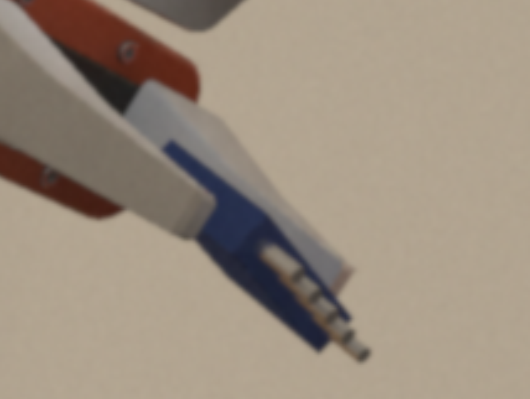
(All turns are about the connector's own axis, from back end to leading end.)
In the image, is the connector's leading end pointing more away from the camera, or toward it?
Toward
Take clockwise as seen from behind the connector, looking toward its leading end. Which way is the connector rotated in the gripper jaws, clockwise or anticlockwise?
Anticlockwise
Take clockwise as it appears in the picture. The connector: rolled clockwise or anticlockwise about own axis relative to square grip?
Clockwise
